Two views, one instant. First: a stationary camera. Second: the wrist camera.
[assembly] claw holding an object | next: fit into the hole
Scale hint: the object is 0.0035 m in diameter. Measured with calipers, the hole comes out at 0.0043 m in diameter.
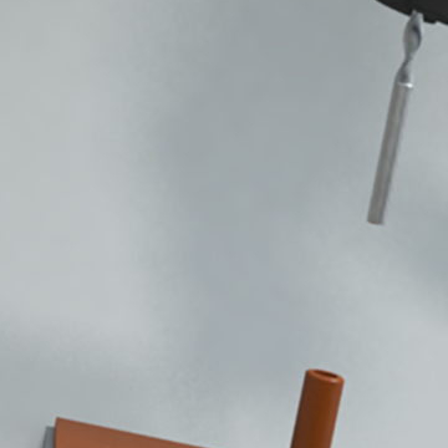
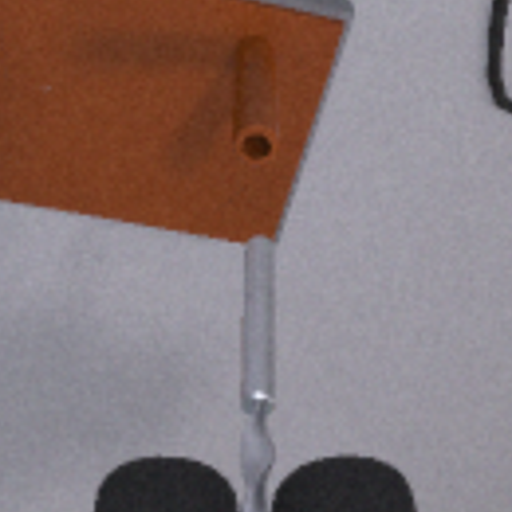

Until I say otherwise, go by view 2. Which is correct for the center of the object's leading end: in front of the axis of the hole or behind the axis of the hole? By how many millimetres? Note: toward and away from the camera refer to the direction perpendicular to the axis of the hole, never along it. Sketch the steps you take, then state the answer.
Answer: View 2: leading end at (259, 245), hole at (256, 146)
View 1: leading end at (375, 223), hole at (325, 374)
Let g be the gap along the axis, d the offset away from view 2's camera, and s the offset to the right in view 2
s ≈ 0.2 mm
In view 2 it looks 11.8 mm out along the axis: 0.52 g + 0.85 d = 11.8
In view 1 it looks 27.9 mm out along the axis: 0.98 g - 0.09 d - 0.19 s = 27.9
Solving: g = 28.2 mm, d = -3.4 mm
So: In front, 3.4 mm
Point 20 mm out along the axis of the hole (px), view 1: (347, 265)
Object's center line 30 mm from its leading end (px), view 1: (408, 57)
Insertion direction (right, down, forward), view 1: [-0.17, 0.98, 0.09]
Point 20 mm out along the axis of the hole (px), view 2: (257, 228)
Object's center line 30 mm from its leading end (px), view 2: (257, 444)
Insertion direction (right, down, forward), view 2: [0.01, -0.70, 0.72]
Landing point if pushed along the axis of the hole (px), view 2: (257, 126)
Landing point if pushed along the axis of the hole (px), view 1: (344, 377)

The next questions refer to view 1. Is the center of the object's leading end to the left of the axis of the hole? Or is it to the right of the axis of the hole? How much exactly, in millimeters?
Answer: Right, 3.3 mm

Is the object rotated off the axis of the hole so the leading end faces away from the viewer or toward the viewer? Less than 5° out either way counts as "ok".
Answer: ok
